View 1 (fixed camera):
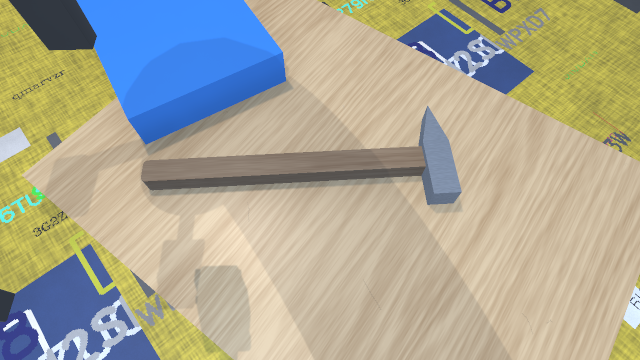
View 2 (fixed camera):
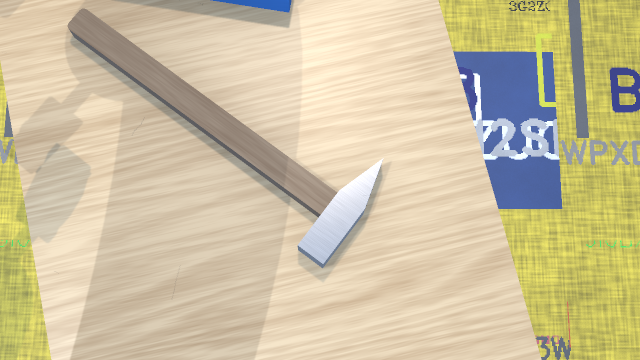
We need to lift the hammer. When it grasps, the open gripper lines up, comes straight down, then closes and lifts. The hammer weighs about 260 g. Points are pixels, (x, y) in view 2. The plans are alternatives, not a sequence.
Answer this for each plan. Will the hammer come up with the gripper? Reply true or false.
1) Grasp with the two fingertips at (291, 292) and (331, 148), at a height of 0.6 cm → true
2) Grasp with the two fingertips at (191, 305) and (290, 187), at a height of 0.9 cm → false
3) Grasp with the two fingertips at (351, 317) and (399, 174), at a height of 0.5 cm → false
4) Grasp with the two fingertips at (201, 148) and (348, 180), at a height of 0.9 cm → false
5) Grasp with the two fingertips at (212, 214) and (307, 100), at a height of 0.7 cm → true
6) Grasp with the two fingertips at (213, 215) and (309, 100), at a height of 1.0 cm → true
